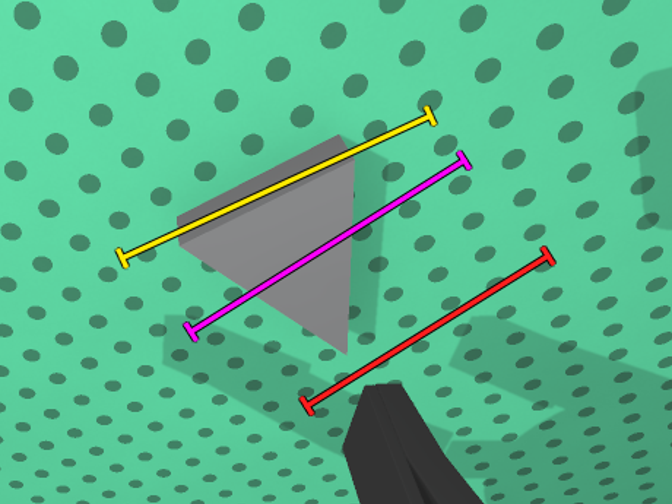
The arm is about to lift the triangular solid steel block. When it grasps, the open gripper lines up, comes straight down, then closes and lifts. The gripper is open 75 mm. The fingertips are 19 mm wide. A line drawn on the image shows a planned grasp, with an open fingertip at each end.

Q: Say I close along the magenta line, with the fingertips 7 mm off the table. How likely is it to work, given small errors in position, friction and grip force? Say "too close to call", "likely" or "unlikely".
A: likely
